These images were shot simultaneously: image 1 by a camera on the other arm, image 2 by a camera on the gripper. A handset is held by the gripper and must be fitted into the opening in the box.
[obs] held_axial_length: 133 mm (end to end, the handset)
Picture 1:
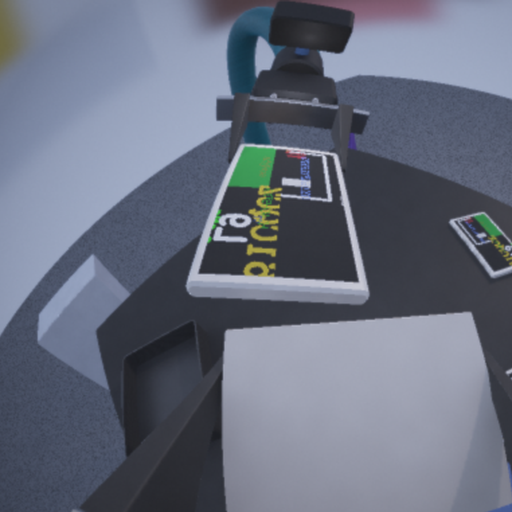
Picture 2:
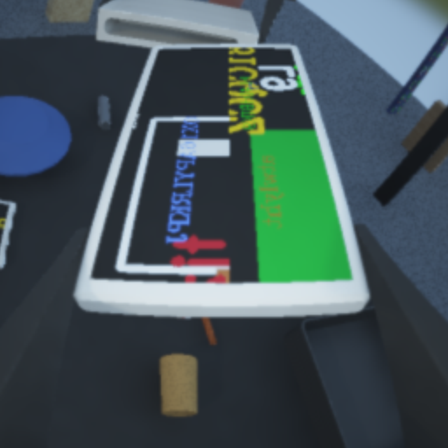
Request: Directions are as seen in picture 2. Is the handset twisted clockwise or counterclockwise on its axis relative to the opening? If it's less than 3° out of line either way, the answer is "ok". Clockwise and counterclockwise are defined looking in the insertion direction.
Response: Counterclockwise
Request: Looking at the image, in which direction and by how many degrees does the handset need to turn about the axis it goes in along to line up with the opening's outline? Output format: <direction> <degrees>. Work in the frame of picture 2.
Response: clockwise 12
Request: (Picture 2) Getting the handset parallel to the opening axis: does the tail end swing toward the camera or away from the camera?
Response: Toward
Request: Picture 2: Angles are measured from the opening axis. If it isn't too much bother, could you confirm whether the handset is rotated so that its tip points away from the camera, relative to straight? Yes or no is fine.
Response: No
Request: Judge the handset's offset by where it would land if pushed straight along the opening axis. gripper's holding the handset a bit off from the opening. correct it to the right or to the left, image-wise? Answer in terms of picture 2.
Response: to the left
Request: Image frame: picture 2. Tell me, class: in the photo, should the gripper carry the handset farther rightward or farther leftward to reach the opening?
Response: It should carry it farther leftward.
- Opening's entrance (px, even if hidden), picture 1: (358, 331)
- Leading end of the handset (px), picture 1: (278, 295)
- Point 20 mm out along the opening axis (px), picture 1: (352, 283)
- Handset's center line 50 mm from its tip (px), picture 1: (282, 217)
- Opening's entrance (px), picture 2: (170, 35)
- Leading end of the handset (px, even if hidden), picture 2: (224, 51)
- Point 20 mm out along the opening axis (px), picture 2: (165, 45)
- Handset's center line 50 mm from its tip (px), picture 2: (223, 107)
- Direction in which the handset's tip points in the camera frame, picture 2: [0.01, -0.69, 0.73]
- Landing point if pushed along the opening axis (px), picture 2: (224, 42)
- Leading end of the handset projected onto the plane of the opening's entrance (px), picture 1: (278, 335)
